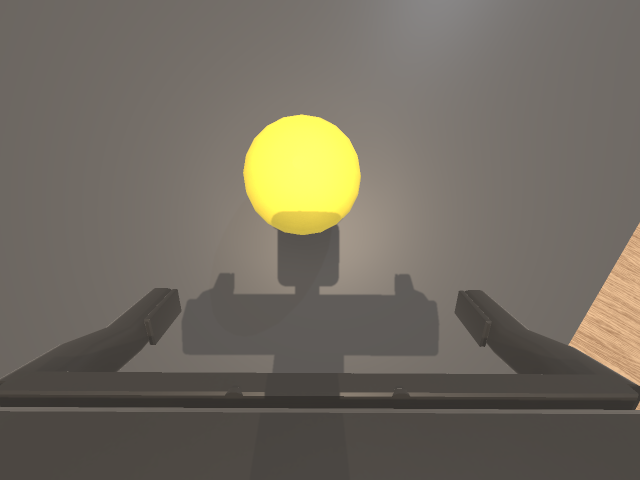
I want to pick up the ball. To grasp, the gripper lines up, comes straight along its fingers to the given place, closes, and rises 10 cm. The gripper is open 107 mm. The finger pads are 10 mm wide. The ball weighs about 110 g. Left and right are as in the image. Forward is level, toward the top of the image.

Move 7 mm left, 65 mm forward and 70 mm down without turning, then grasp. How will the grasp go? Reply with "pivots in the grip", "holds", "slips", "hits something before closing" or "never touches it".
holds
